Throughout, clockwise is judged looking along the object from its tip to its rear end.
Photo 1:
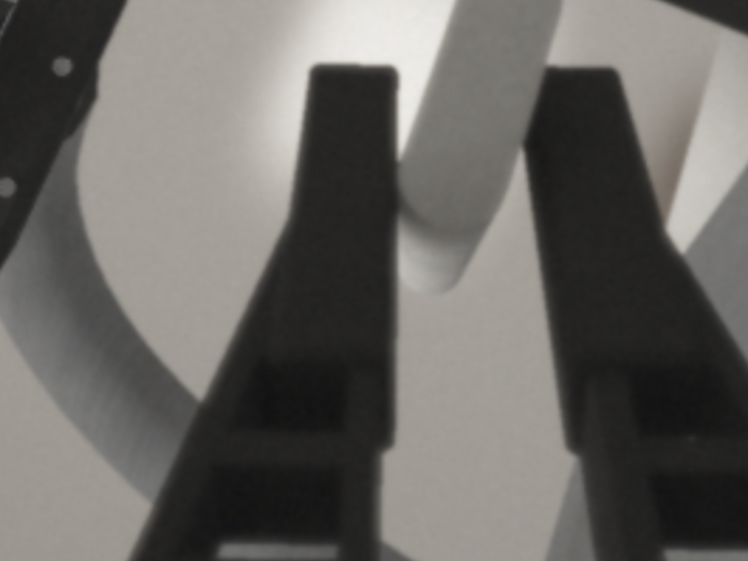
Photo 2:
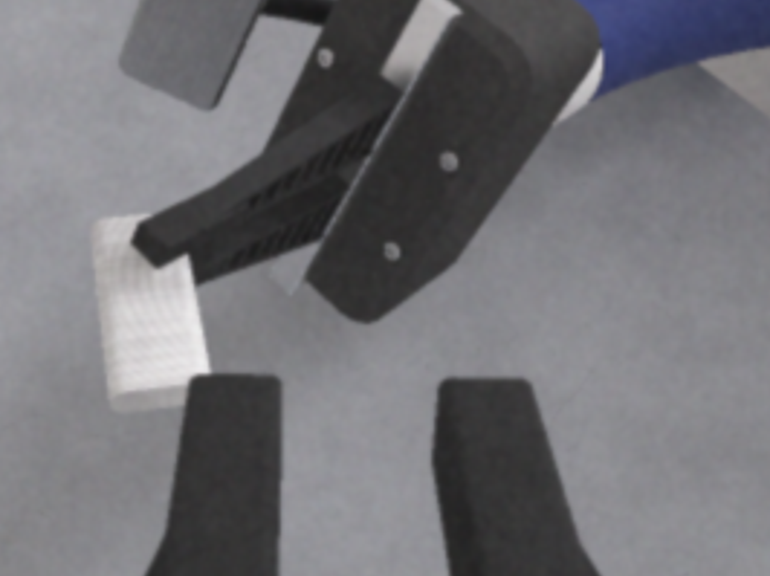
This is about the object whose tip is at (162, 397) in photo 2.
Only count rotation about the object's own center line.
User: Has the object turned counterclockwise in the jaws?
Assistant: yes
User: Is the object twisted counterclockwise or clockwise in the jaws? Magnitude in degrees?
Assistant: counterclockwise, 18°
